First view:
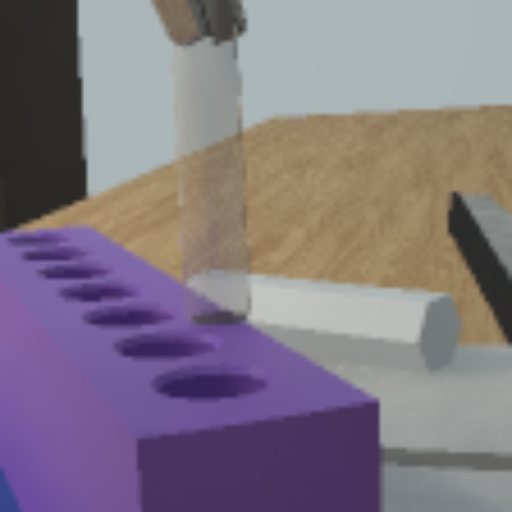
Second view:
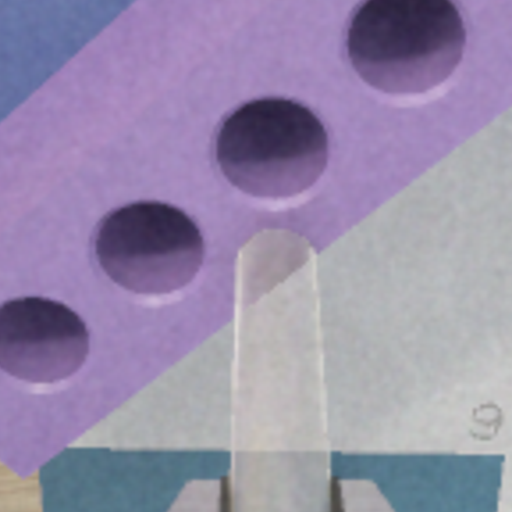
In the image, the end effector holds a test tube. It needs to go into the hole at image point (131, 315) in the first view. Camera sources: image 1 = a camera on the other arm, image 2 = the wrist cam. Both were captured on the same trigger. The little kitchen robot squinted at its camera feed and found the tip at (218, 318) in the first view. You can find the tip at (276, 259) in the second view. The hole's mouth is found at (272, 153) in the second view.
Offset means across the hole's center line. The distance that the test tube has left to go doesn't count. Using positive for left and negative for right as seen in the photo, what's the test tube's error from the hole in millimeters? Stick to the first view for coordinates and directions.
-14.5 mm
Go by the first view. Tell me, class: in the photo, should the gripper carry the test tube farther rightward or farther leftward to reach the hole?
It should carry it farther leftward.
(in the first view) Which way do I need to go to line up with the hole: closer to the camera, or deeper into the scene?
Deeper into the scene.
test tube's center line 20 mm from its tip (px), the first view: (212, 198)
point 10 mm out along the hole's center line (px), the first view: (127, 257)
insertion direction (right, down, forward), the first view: [0.06, 1.00, -0.05]
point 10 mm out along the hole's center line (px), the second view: (273, 191)
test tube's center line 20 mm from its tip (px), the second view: (278, 345)
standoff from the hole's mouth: 0.1 mm
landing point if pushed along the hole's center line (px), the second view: (276, 258)
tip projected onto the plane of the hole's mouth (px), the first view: (218, 319)
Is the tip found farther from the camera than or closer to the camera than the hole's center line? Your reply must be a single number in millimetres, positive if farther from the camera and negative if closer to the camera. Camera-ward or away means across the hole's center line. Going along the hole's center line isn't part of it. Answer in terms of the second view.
16.0
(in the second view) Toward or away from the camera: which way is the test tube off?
Away from the camera
